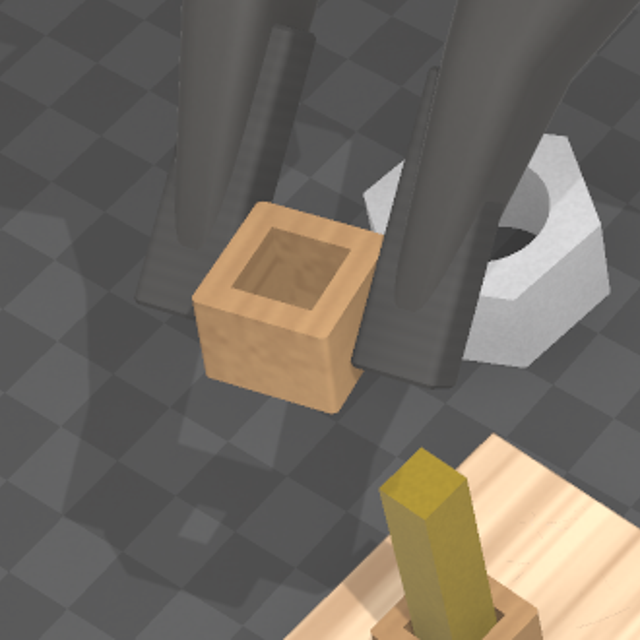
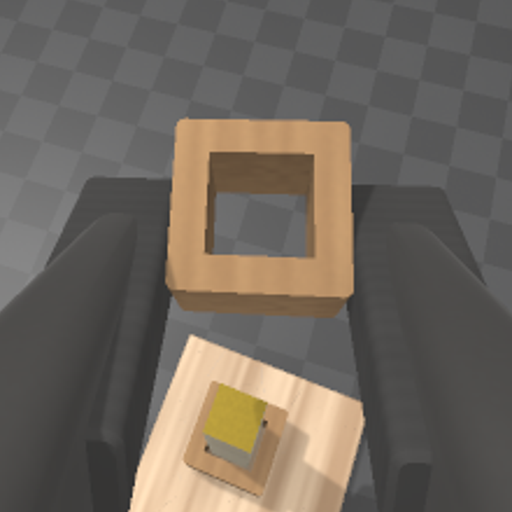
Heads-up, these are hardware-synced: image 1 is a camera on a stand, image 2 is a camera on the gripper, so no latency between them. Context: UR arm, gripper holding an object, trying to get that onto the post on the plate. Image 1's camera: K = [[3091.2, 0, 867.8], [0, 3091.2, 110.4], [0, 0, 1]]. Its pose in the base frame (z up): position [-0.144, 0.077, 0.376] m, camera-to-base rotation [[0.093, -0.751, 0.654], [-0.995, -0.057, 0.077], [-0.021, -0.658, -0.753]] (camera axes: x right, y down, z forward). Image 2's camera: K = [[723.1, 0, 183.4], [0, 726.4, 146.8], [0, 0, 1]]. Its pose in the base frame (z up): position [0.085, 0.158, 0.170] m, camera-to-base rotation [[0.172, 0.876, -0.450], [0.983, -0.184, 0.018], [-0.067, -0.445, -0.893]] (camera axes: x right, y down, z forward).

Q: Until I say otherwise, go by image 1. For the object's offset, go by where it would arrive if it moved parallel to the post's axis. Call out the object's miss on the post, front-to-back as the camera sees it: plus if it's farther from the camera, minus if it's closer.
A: -9.6 mm

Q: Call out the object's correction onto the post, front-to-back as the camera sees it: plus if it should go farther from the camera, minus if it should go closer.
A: +9.6 mm
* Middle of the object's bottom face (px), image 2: (259, 237)
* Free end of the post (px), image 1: (422, 483)
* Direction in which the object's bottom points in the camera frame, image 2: [0.09, 0.36, 0.93]

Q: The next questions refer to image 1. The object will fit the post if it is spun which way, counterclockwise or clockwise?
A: clockwise

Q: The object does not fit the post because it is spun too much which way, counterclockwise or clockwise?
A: counterclockwise
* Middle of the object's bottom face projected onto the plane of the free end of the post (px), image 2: (252, 330)
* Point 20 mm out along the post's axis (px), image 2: (234, 400)
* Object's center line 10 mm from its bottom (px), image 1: (294, 285)
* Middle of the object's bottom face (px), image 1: (303, 345)
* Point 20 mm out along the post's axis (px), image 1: (401, 390)
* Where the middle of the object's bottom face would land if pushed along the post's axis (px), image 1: (360, 564)
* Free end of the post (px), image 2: (235, 417)
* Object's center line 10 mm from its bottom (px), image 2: (260, 211)

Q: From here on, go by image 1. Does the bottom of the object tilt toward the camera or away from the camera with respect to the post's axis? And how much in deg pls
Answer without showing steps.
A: Toward, 3.8 degrees

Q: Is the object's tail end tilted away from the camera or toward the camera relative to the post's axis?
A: Away
